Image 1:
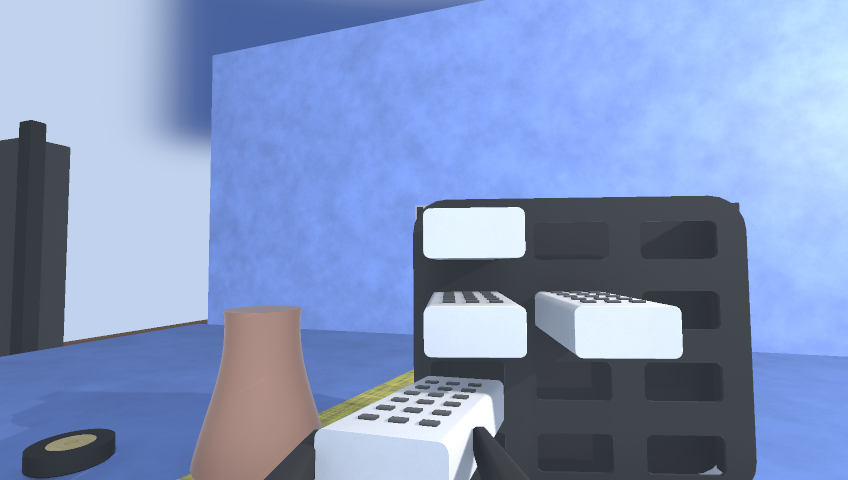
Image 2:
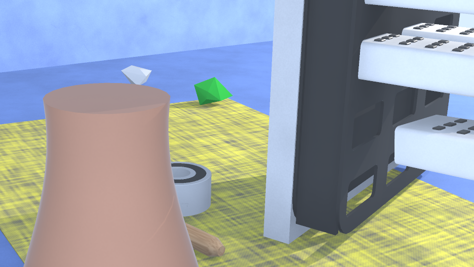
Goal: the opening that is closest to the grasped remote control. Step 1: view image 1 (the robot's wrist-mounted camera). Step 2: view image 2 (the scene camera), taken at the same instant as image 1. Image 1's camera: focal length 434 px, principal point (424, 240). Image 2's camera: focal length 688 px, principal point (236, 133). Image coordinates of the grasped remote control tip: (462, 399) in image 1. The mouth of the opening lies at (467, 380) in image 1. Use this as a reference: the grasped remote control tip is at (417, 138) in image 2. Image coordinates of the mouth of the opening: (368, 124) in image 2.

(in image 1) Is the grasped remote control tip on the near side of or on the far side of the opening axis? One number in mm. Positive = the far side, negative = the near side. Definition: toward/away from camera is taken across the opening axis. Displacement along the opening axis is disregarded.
0.6

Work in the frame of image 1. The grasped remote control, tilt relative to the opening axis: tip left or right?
right

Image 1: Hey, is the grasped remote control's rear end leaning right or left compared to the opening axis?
left

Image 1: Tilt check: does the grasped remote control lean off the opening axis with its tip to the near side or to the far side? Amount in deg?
far side, 8°

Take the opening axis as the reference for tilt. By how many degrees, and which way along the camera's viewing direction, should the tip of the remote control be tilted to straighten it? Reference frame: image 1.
8° toward the camera
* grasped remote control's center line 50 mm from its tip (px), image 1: (428, 429)
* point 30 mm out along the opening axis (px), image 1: (470, 399)
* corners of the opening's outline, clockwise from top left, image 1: (430, 361), (504, 361), (505, 400), (430, 399)
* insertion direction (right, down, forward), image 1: [0.06, 0.05, 1.00]
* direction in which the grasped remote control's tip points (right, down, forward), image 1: [0.31, 0.15, 0.94]
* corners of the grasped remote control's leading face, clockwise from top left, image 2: (394, 127), (438, 113), (438, 149), (394, 164)
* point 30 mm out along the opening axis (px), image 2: (427, 136)
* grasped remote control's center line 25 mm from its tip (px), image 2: (465, 147)
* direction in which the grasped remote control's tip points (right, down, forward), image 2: [-0.66, -0.15, 0.73]
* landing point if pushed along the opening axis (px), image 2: (365, 128)
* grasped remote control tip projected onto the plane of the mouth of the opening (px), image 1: (461, 382)

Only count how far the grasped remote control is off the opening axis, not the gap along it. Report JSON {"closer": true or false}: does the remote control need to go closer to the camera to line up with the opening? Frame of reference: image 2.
{"closer": false}

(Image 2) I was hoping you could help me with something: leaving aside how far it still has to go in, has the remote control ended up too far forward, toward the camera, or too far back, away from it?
forward
